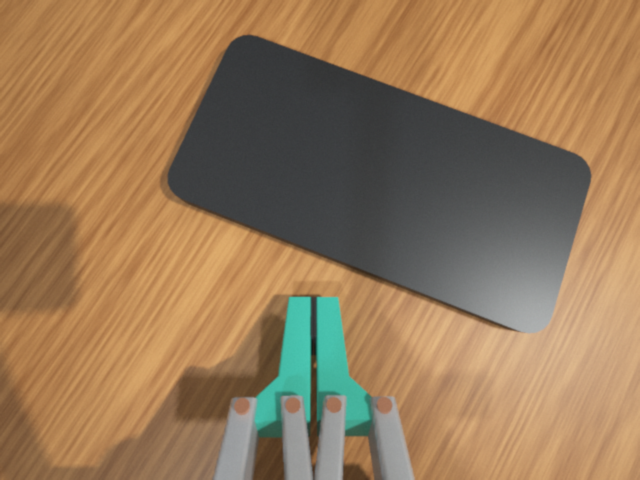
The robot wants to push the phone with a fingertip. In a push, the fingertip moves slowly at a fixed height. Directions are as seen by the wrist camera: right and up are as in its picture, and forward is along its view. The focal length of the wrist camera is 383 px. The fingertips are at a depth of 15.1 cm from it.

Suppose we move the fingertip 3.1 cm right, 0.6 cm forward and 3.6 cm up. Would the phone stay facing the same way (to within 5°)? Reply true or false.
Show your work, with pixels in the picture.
The push goes from (313, 307) to (388, 216).
In the picture, it goes mostly up.
The center of mass is at (379, 179).
The push's line passes right of the center of mass.
Pushing up, right of the center of mass, turns it counterclockwise.
Answer: false

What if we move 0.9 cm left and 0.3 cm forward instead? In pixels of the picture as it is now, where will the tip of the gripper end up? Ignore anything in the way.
(291, 305)
